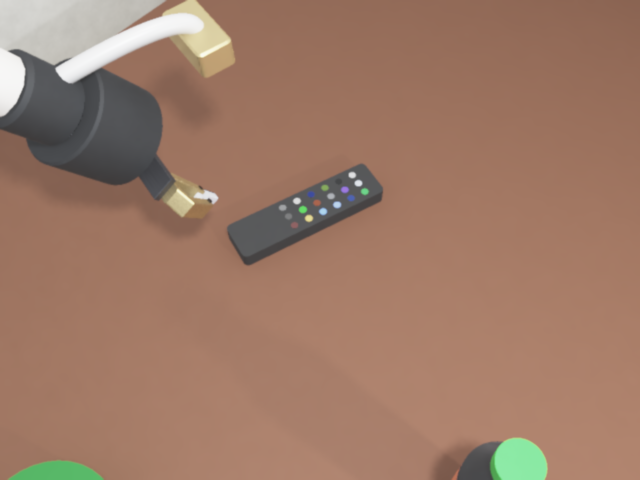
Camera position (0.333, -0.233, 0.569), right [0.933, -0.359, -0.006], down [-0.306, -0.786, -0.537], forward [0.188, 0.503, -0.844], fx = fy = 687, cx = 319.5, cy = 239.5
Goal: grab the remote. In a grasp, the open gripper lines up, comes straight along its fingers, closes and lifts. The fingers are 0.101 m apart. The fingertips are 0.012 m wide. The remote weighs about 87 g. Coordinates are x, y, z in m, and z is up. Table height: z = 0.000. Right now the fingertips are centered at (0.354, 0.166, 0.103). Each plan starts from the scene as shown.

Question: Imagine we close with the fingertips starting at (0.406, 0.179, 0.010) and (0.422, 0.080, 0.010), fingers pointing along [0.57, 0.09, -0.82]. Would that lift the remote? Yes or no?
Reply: Yes

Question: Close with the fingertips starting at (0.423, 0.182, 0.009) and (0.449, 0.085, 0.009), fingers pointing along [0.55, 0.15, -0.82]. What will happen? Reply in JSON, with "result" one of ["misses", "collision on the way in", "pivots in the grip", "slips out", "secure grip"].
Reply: {"result": "secure grip"}

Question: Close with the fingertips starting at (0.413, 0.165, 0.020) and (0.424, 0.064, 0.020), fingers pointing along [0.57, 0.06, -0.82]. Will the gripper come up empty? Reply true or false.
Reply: true

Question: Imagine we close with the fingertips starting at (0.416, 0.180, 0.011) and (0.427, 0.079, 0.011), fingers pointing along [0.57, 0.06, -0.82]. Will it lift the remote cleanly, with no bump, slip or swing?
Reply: Yes.

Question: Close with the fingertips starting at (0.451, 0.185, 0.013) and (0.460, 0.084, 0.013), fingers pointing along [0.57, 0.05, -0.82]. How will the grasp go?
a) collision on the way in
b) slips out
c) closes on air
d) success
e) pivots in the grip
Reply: d

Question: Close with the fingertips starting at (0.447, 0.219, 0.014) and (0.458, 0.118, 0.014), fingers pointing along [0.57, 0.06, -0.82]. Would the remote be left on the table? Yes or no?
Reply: Yes
